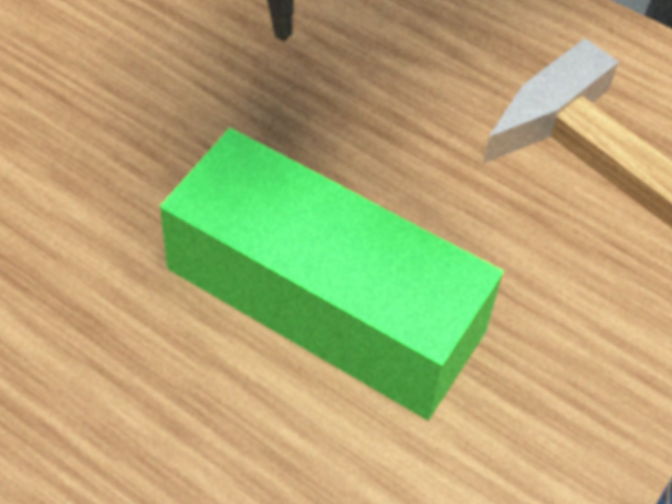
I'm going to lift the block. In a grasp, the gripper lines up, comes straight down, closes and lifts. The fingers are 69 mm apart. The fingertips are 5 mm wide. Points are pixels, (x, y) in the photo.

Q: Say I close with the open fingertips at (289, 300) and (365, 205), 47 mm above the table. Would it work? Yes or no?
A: Yes
